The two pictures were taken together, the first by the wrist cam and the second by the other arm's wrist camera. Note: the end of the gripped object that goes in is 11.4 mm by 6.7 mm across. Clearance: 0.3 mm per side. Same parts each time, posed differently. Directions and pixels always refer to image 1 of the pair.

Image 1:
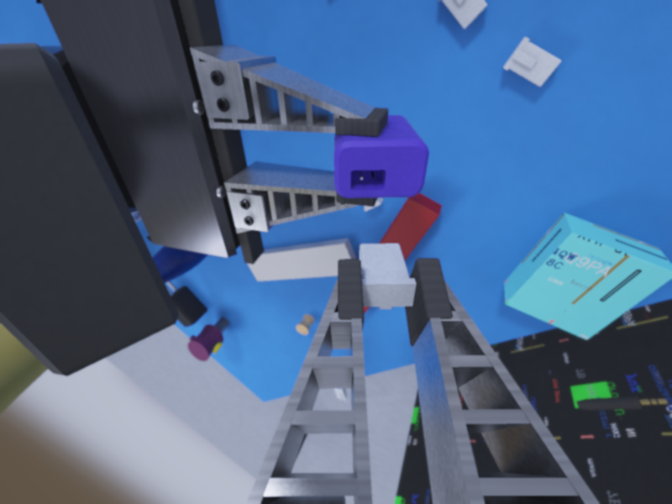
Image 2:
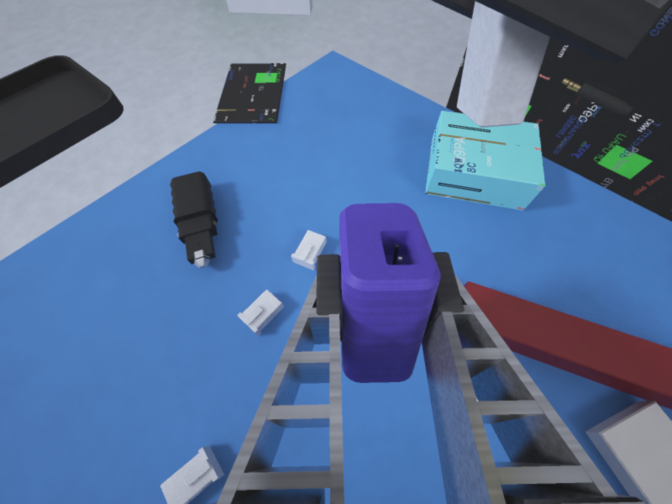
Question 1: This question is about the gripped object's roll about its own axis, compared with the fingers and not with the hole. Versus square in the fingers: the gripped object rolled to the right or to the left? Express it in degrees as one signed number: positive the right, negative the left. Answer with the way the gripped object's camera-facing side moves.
0
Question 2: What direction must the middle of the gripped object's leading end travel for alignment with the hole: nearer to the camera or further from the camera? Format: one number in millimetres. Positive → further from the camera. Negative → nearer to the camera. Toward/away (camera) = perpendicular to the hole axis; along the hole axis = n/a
-12
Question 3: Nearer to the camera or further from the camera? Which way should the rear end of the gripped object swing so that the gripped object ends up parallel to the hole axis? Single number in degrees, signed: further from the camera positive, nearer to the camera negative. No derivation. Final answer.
3
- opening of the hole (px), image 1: [368, 180]

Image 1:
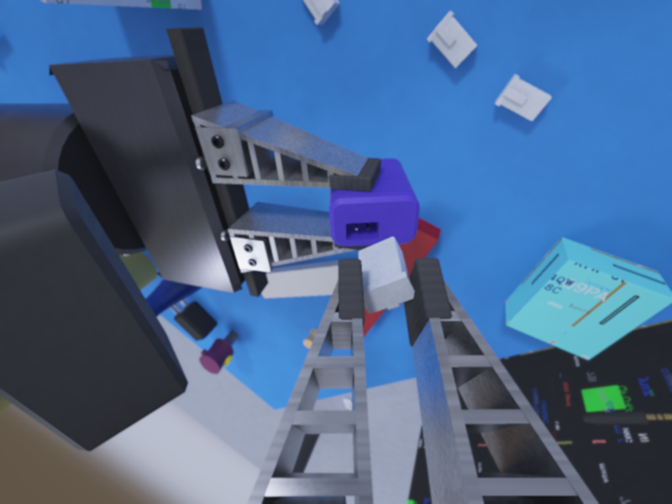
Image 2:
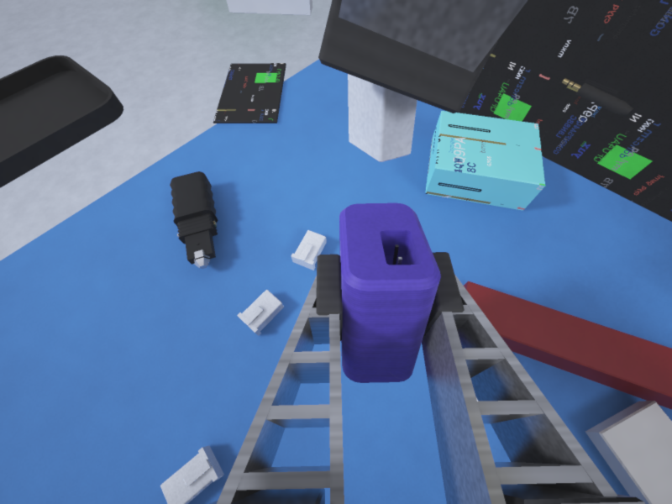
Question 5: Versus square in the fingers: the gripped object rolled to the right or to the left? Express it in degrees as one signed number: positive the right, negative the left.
-28
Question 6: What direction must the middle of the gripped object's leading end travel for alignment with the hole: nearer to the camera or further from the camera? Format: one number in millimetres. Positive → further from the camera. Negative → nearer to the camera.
5
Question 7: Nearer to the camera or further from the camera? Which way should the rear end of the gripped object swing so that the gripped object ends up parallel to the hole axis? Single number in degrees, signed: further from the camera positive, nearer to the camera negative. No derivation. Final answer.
2
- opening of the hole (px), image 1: [362, 231]

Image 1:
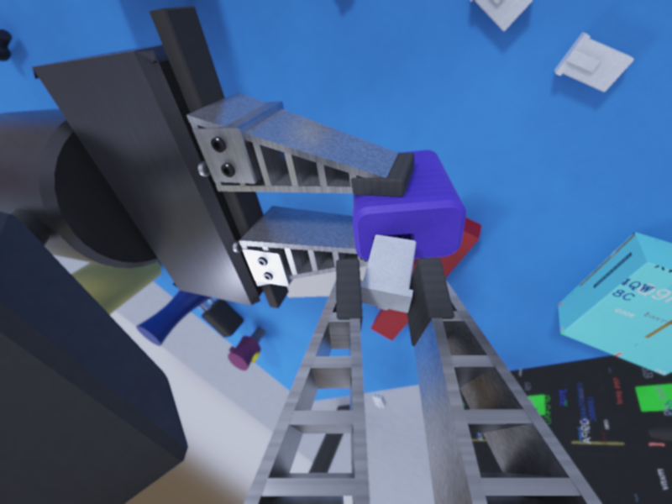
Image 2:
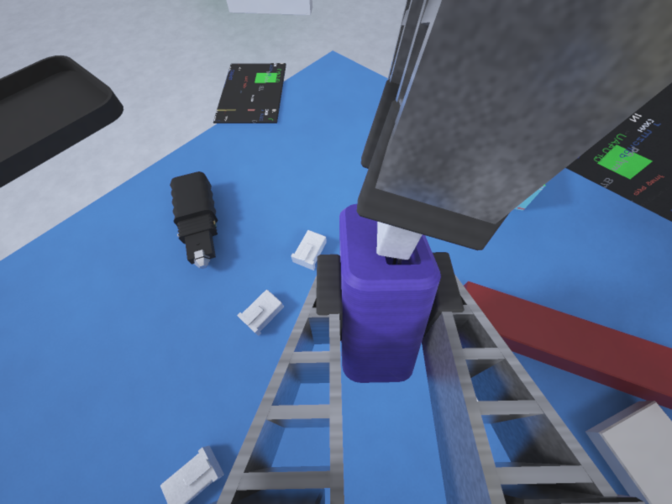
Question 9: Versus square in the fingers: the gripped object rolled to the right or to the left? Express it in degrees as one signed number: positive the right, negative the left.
-2
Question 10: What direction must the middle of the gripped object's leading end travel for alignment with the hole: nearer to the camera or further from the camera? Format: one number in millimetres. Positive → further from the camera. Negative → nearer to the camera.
2
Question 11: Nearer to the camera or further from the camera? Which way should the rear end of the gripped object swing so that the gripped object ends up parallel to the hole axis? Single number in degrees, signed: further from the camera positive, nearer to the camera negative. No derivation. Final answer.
-6
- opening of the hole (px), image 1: [393, 244]

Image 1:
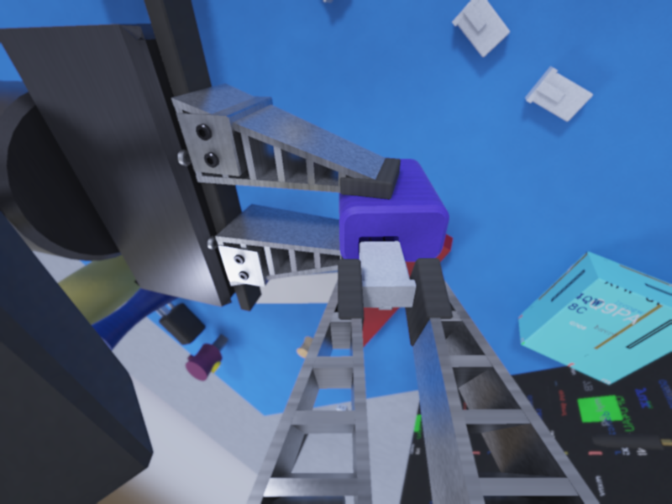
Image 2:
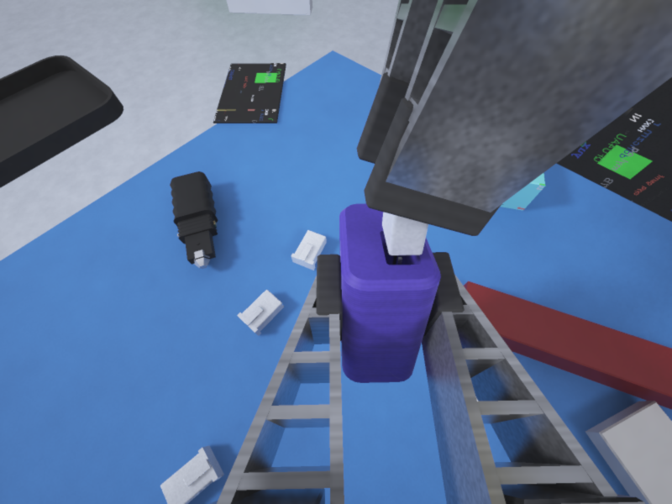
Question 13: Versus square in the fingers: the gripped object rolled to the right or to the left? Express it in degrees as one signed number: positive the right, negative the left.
0
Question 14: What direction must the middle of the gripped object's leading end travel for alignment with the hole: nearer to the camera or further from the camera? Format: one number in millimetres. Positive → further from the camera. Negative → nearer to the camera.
0
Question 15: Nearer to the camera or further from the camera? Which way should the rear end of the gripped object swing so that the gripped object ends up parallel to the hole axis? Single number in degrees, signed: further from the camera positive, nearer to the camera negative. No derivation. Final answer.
0
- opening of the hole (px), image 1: [378, 246]
